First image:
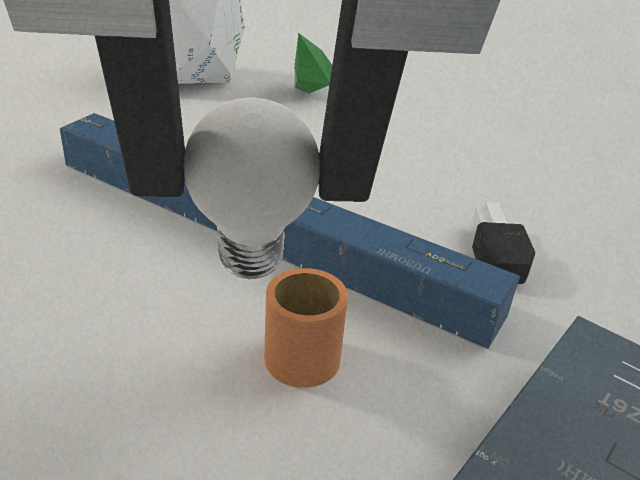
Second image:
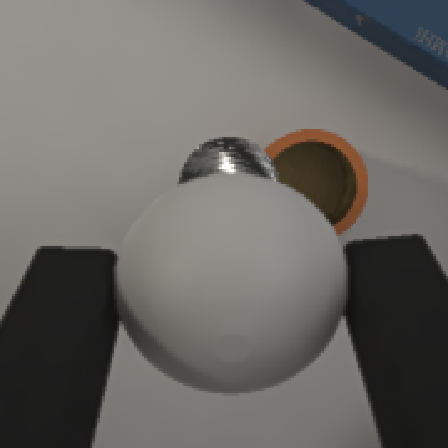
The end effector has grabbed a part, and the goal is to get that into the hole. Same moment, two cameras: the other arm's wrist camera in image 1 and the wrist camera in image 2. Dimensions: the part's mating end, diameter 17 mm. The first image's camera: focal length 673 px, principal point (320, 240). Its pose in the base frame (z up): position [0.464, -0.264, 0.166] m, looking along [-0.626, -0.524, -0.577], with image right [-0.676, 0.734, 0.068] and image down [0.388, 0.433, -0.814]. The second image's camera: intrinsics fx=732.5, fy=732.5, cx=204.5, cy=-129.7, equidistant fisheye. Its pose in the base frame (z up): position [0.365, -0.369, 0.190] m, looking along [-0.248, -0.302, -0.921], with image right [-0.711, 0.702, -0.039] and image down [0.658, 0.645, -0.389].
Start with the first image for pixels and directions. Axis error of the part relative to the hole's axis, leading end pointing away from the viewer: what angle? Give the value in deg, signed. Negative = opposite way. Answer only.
22
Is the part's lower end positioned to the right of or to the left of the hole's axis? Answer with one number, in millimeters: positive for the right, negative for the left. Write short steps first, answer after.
Leading end at (250, 252), hole at (307, 293)
Gap along the axis ≈ 11.6 mm
Pushed straight in, it lands at (250, 287)
Its miss has a component of 57.0 px to the left
Scale that way ≈ 3.7 px/mm
Offset = 57.0 / 3.7 = 15.4 mm
=> -15.4
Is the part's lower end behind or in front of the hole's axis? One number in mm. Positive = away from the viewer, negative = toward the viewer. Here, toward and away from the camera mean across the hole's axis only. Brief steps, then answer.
Leading end at (250, 252), hole at (307, 293)
Gap along the axis ≈ 11.6 mm
Pushed straight in, it lands at (250, 287)
Its miss has a component of 4.0 px away from the viewer
Scale that way ≈ 2.37 px/mm
Offset = 4.0 / 2.37 = 1.7 mm
=> 1.7
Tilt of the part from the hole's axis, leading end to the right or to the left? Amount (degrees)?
1 degree left
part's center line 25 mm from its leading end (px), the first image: (251, 195)
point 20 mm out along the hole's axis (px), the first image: (311, 232)
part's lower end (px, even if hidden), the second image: (228, 179)
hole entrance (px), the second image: (310, 186)
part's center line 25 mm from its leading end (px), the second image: (230, 246)
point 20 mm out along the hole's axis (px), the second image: (323, 190)
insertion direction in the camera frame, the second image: [0.04, 0.39, 0.92]
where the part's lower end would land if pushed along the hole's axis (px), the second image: (228, 177)
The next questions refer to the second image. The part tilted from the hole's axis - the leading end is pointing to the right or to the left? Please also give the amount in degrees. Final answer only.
1 degree left
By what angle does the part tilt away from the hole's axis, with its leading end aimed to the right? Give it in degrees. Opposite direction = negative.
-1
